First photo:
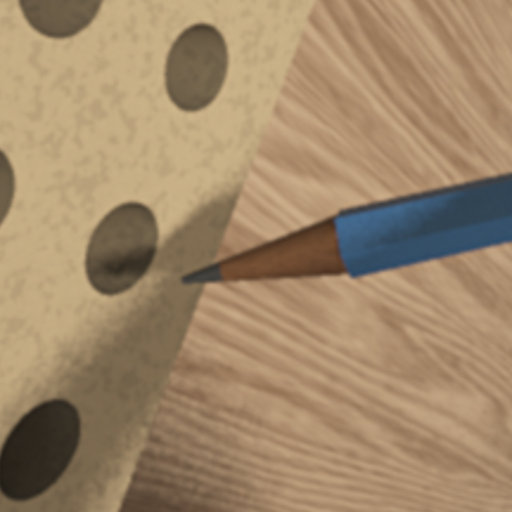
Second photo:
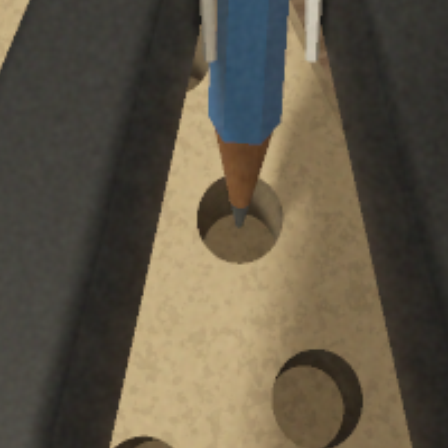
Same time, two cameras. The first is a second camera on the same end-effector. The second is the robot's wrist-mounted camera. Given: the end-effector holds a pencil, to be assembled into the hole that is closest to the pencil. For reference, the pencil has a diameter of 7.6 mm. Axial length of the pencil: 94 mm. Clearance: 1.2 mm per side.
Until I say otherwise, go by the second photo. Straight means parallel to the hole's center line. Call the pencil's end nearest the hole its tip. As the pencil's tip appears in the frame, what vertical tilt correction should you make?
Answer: Tip tilted up
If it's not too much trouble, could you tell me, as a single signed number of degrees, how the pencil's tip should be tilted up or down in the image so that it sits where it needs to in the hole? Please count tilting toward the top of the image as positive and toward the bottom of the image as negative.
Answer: +32°
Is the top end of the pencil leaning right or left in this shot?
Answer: Right.
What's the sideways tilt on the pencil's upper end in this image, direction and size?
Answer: Right, 2°
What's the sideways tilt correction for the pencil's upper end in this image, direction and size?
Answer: Left, 2°
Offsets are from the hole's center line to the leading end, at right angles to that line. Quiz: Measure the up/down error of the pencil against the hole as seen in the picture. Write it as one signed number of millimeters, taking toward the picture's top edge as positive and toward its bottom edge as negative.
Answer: -2.0 mm
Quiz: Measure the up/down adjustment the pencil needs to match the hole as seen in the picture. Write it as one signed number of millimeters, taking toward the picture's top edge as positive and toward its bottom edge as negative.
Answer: +2.0 mm
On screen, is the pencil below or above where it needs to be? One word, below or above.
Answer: below
